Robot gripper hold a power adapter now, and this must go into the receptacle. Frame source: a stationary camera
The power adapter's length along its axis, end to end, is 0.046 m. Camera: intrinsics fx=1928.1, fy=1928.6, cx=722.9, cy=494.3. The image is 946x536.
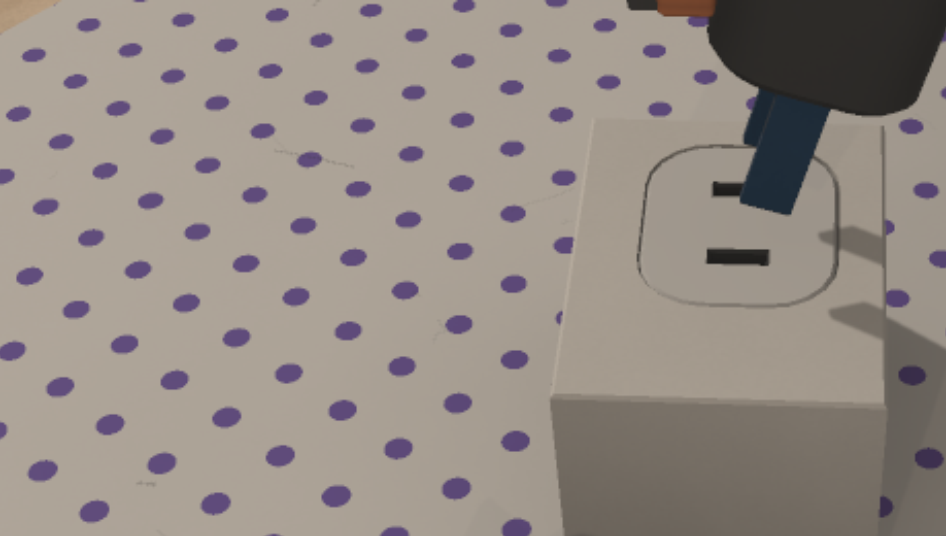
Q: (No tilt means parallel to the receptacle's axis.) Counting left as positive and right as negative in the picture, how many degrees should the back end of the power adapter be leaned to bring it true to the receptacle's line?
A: 16°
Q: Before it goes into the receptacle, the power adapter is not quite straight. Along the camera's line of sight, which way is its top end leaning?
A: Away from the camera
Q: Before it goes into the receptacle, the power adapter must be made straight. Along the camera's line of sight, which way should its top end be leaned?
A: Toward the camera
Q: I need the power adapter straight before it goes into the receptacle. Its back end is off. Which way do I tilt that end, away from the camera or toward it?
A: Toward the camera.
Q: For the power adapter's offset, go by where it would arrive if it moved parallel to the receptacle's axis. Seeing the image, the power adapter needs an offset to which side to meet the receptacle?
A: The left
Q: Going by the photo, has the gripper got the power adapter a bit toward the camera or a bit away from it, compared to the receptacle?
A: A bit toward the camera, 1.1 mm.
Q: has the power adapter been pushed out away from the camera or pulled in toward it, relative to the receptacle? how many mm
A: pulled in toward the camera, 1.1 mm
